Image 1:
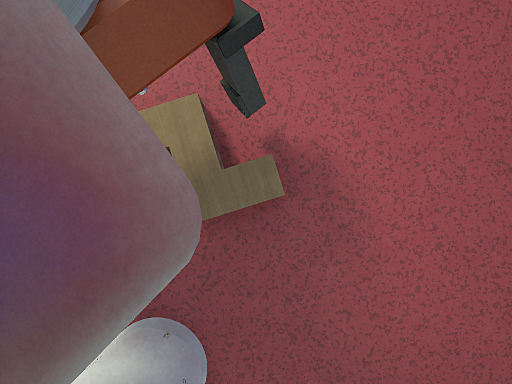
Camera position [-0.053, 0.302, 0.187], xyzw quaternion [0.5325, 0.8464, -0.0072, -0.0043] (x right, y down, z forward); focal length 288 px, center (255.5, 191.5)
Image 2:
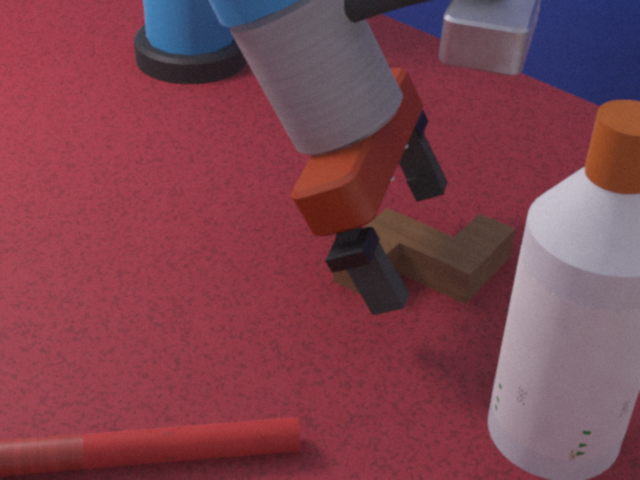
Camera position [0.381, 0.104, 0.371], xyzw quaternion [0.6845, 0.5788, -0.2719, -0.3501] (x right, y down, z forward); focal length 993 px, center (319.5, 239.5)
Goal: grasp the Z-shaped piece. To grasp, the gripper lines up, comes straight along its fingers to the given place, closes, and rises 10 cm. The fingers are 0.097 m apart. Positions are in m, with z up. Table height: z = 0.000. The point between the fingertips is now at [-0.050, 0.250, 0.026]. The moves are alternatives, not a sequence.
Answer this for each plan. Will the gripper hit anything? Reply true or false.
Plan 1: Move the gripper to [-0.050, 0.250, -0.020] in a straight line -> true
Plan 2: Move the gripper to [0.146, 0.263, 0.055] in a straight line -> true
